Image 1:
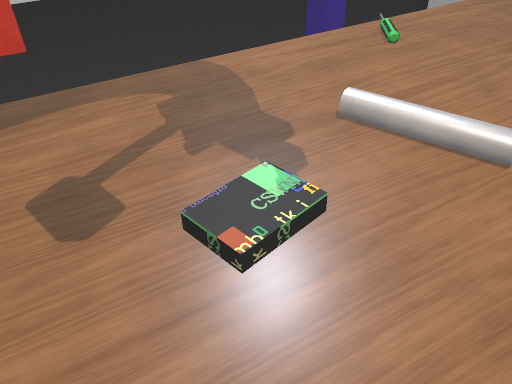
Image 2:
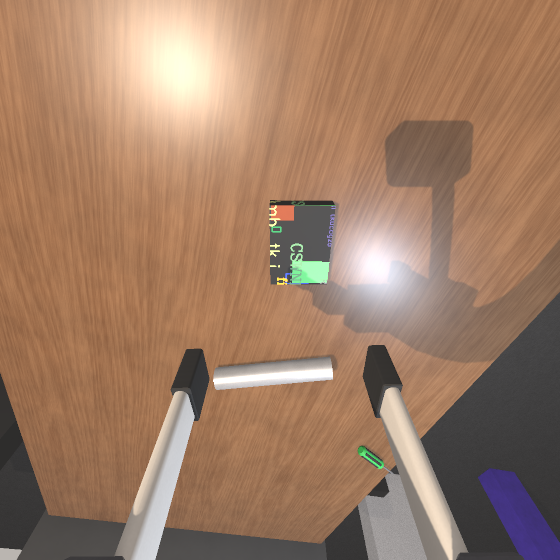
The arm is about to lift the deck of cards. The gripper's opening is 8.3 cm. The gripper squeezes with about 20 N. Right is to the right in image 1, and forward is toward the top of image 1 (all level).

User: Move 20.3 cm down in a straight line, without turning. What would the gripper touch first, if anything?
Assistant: The deck of cards
